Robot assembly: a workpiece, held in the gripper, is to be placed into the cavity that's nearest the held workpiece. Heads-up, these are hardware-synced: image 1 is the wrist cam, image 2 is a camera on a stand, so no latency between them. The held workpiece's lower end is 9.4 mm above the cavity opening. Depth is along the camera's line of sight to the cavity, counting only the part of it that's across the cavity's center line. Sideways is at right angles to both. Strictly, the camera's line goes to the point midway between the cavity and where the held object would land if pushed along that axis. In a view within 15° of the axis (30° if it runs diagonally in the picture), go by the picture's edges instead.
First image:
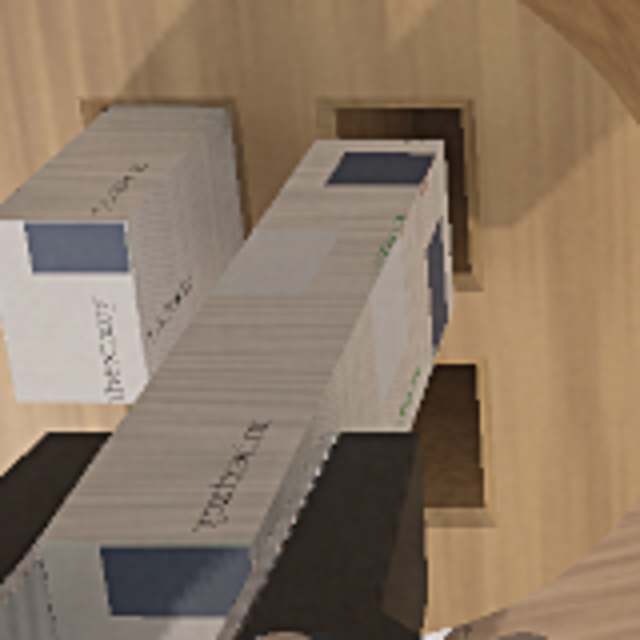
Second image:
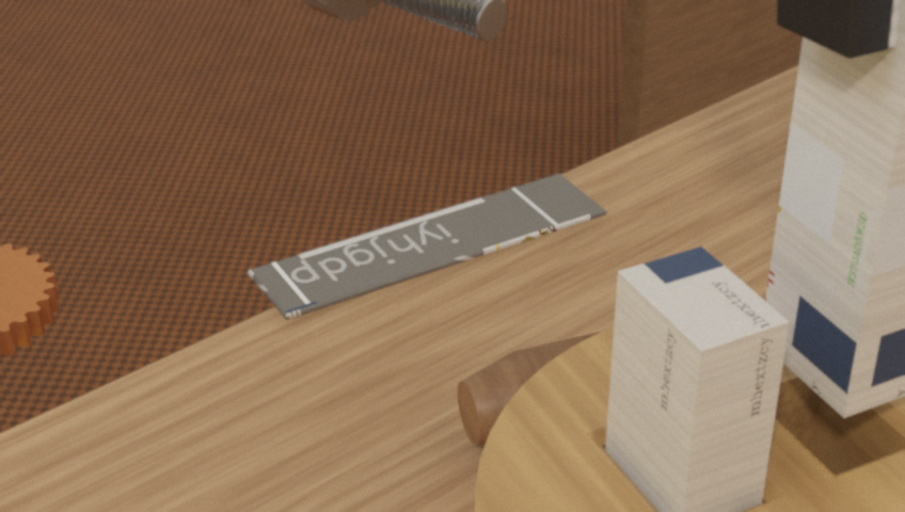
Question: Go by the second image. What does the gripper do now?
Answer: It's lined up and straight, so slide it straight in.
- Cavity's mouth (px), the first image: [401, 197]
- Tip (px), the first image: [387, 223]
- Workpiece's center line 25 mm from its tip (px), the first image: [342, 312]
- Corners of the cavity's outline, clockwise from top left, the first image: [330, 112], [459, 113], [469, 279], [346, 278]
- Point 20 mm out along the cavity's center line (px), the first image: [369, 261]
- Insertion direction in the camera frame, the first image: [0.01, -0.36, 0.93]
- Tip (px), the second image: [837, 366]
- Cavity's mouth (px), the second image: [831, 410]
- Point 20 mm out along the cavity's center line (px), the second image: [848, 317]
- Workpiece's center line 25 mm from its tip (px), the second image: [859, 244]
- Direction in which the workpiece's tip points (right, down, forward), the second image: [0.00, 0.83, 0.56]
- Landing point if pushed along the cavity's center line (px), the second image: [829, 408]
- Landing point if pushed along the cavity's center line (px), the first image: [401, 195]
